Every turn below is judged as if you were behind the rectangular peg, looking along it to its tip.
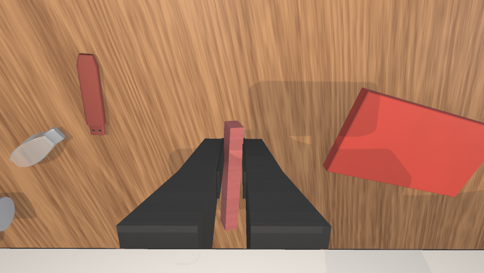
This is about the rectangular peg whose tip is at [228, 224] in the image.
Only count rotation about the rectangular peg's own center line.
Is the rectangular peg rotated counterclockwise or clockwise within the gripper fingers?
counterclockwise
